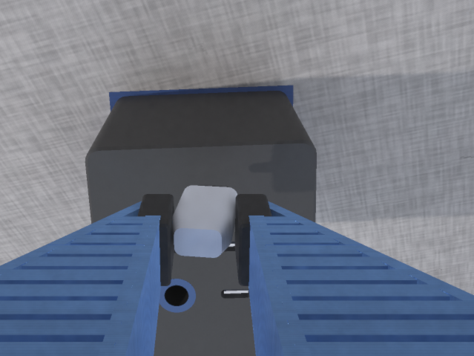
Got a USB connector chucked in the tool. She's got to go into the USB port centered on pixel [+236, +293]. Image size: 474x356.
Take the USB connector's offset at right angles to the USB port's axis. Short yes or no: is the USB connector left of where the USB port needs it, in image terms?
Yes
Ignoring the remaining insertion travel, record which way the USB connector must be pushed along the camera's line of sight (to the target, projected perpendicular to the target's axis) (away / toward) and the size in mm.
Away, 36.1 mm
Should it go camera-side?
No.
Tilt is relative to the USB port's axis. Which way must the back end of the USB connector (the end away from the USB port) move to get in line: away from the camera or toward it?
Away from the camera
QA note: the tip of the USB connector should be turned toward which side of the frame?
Left
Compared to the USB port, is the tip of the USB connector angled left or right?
Right.
